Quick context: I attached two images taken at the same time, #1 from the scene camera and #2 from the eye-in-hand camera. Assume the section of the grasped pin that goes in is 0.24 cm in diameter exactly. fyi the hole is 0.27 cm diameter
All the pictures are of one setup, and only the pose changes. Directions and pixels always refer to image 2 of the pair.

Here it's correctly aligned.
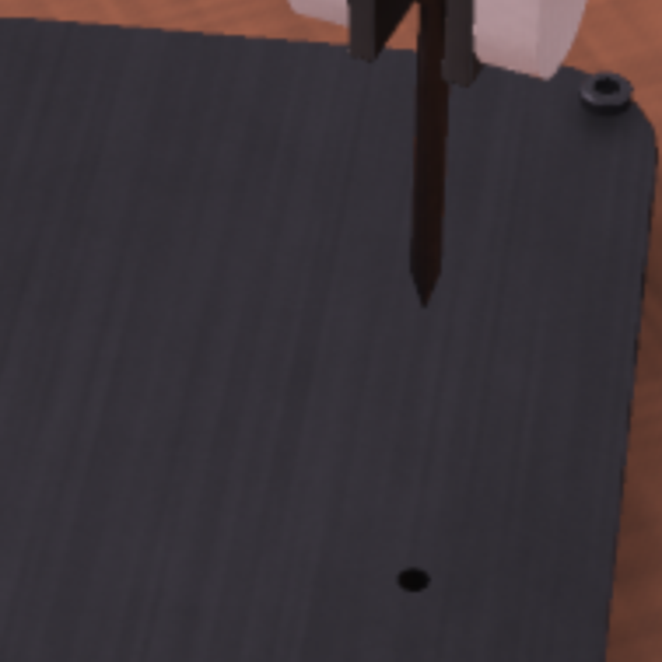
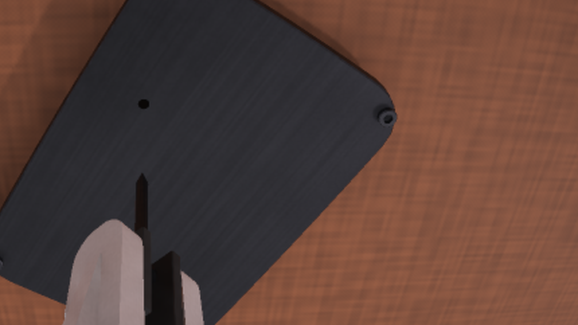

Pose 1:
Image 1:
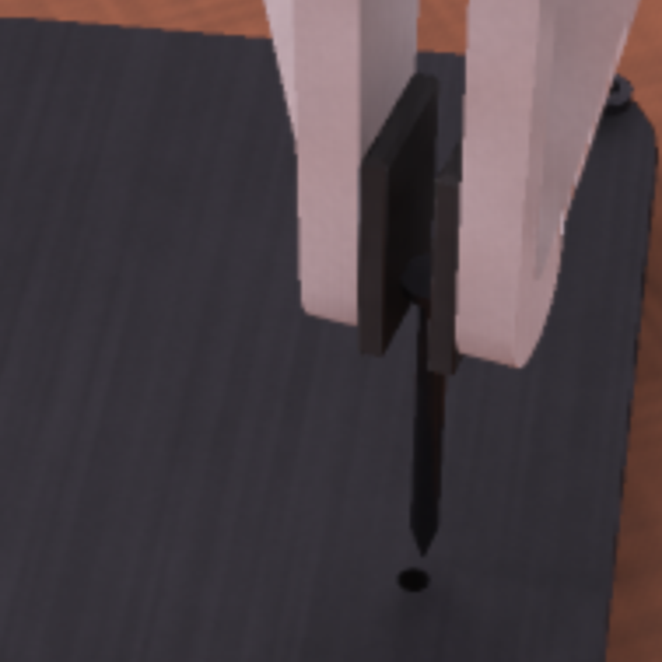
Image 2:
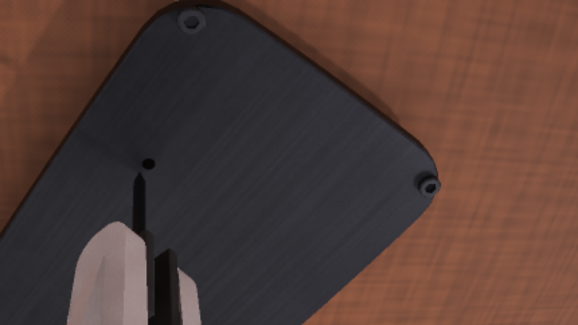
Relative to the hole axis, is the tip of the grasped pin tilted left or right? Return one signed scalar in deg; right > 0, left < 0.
0
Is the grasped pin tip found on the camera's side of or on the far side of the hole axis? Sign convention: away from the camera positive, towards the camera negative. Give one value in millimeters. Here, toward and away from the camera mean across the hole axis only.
1.8
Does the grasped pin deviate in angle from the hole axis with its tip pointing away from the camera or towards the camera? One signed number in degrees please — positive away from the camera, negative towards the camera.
0
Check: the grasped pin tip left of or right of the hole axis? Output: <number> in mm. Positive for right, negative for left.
-1.8

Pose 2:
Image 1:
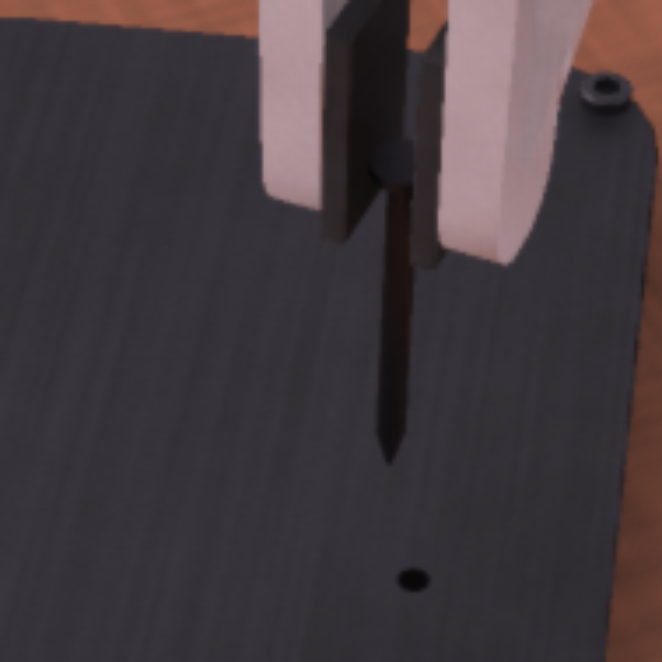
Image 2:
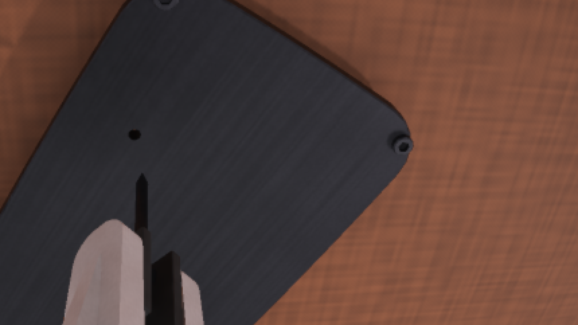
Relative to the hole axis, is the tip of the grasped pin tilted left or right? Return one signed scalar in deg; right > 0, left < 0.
1
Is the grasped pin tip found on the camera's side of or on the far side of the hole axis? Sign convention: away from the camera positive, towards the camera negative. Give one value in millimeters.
2.1
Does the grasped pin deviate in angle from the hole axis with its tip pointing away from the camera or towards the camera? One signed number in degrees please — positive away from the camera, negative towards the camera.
0
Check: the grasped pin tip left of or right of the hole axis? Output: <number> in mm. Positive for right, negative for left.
1.6

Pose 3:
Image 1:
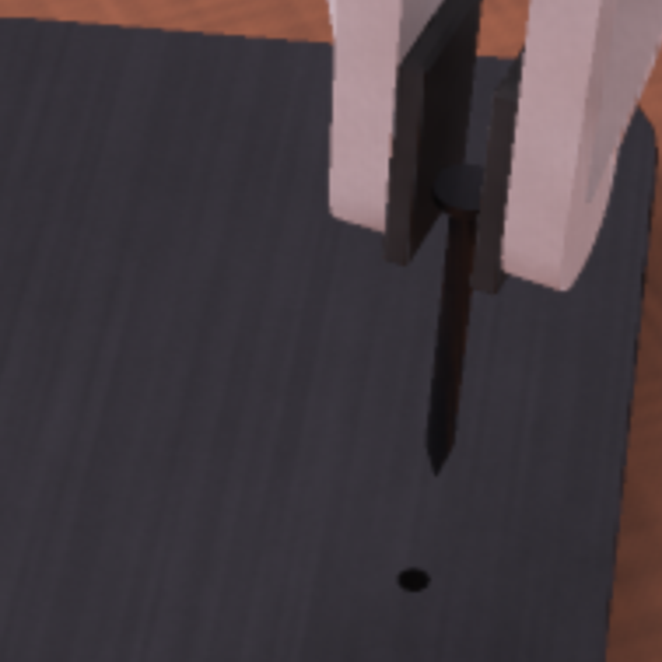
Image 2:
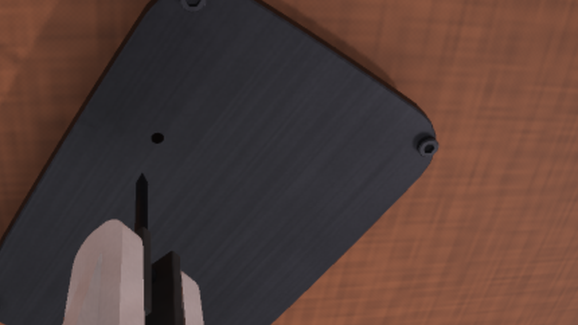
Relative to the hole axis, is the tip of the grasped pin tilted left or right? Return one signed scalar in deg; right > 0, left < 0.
2
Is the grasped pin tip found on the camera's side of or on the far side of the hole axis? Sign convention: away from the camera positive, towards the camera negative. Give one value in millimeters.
3.2
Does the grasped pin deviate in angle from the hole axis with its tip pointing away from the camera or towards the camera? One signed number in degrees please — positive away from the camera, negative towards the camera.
2
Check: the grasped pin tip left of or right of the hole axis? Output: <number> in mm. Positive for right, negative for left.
-3.5

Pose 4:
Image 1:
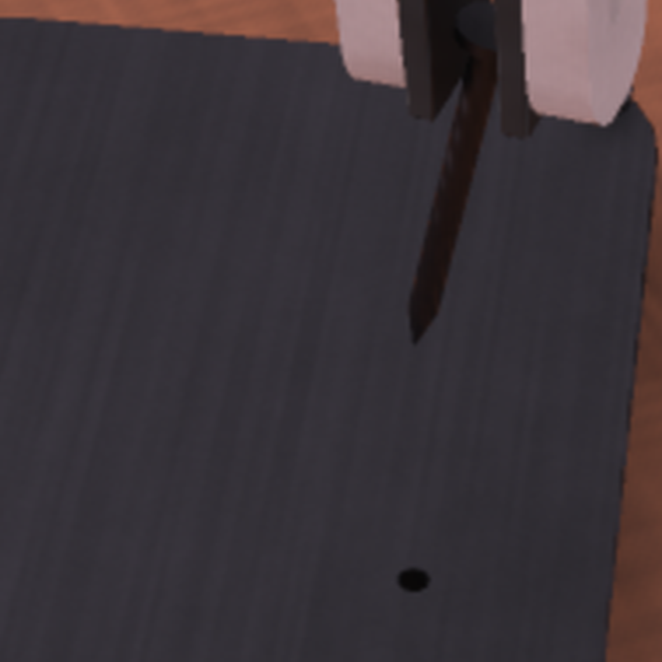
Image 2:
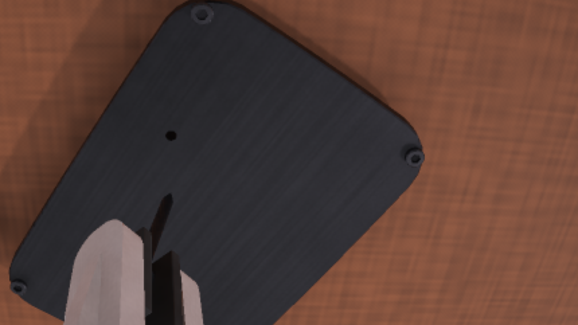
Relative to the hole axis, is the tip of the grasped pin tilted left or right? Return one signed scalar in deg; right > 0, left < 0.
8
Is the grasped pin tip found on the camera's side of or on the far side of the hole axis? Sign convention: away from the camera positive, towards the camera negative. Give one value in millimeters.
-1.1
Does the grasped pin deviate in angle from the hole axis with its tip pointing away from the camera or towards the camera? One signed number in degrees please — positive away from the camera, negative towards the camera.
5
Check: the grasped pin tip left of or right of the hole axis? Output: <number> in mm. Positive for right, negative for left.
1.1
